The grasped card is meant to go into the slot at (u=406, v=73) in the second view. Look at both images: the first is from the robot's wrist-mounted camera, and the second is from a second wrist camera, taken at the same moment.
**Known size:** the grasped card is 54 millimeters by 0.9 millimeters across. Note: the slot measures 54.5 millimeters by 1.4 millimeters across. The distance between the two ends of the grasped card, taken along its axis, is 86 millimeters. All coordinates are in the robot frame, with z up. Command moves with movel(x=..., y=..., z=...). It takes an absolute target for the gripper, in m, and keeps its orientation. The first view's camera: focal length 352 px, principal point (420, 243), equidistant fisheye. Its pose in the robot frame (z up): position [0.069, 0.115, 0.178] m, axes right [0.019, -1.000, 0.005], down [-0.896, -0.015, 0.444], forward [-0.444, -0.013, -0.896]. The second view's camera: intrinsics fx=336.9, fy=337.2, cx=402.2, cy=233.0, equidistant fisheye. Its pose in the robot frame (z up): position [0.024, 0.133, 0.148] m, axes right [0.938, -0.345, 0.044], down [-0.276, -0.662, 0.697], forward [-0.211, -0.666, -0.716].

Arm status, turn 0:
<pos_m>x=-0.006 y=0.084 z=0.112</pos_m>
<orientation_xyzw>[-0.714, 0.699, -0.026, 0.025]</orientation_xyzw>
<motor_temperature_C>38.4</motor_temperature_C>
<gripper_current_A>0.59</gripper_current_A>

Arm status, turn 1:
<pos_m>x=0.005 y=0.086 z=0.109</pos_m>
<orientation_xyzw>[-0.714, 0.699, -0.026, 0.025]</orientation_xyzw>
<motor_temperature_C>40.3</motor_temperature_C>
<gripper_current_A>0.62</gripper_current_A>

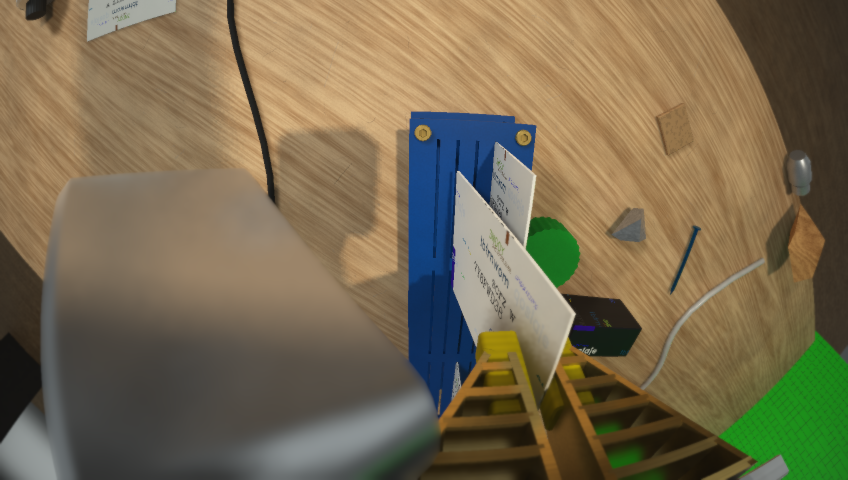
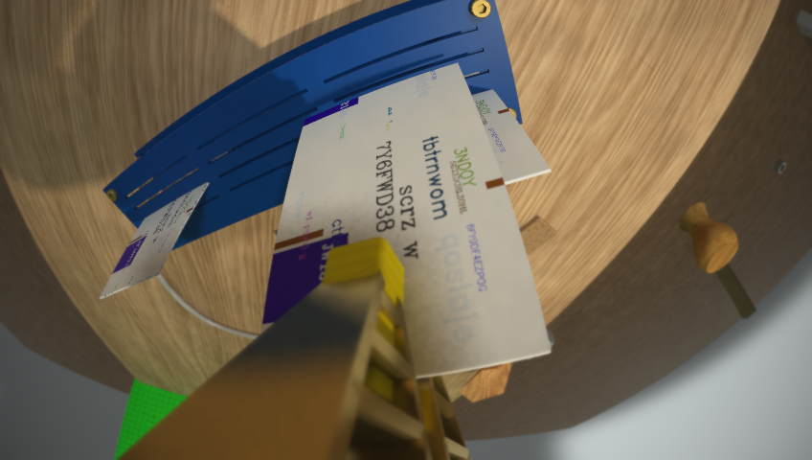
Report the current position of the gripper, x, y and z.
x=0.005 y=0.086 z=0.109
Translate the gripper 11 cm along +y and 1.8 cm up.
movel(x=0.005, y=0.196, z=0.127)
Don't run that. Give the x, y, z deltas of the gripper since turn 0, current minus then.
x=0.011 y=0.002 z=-0.003
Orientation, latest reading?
[-0.714, 0.699, -0.026, 0.025]
